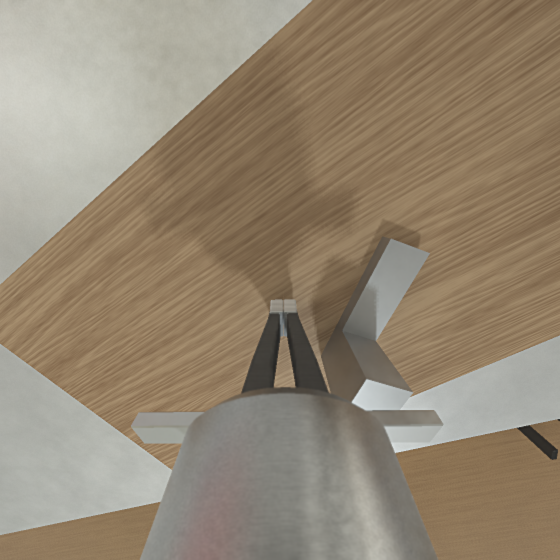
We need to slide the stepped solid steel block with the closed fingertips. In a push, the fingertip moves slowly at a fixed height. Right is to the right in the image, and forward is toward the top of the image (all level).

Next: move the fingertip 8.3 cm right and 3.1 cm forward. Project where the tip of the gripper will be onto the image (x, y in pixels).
[396, 275]

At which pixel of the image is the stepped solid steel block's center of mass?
[363, 346]

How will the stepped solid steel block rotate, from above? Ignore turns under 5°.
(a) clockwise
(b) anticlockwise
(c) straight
a

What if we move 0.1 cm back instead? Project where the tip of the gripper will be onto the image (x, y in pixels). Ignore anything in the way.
[283, 312]
